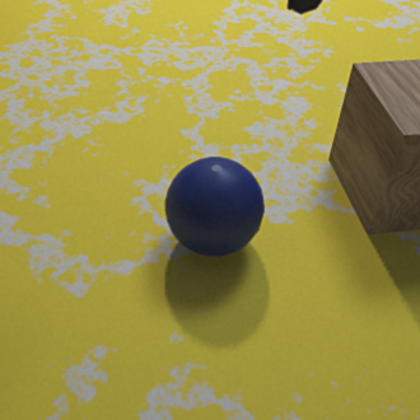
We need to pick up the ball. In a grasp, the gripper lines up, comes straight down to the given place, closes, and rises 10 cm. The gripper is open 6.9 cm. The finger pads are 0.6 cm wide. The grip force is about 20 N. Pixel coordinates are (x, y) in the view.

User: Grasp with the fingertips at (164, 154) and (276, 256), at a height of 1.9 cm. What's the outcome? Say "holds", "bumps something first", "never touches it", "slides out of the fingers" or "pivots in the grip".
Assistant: holds
